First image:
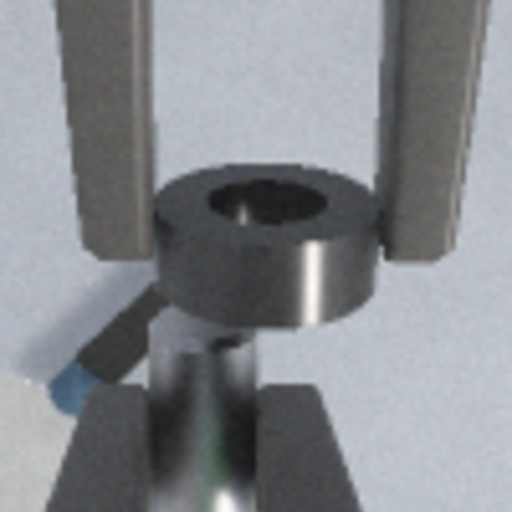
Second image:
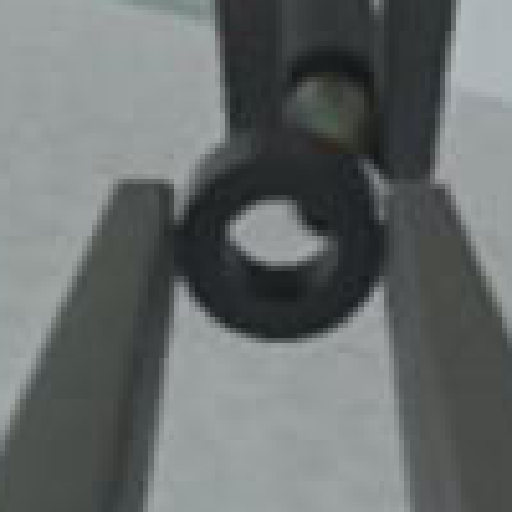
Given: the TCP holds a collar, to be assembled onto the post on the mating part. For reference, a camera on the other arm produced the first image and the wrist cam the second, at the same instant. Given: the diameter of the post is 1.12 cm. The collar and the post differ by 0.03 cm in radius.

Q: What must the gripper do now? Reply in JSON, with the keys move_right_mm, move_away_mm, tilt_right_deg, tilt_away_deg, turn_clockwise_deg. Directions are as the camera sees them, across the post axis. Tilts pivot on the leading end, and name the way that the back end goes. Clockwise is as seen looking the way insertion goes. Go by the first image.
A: {"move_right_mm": -6.2, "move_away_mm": 0.1, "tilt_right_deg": 0, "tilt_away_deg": 0, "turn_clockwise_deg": 0}
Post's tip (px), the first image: (203, 319)
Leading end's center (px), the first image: (265, 282)
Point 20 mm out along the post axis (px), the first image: (203, 130)
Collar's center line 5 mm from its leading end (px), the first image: (266, 235)
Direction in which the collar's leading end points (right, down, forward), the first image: [0.00, 0.89, 0.47]
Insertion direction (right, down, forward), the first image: [0.00, 0.89, 0.47]
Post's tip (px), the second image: (335, 202)
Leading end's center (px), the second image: (280, 216)
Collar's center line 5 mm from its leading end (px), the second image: (280, 236)
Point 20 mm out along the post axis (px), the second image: (341, 286)
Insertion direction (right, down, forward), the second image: [0.02, -0.39, 0.92]
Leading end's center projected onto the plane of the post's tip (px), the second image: (280, 200)
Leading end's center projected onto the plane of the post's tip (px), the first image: (264, 319)
